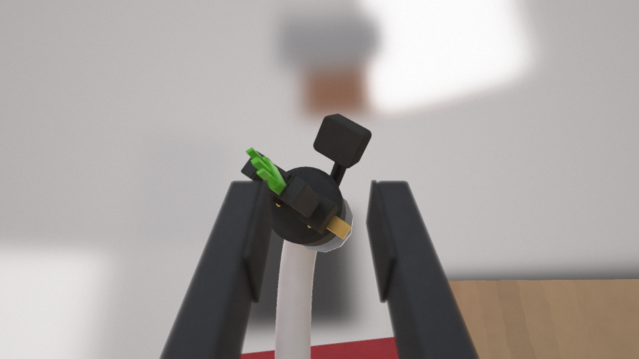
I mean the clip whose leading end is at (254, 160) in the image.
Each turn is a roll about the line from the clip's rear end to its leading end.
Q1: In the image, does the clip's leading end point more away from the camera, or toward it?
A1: Toward

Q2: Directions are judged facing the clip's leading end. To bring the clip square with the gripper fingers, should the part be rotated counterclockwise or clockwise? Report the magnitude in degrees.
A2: 26.4° counterclockwise
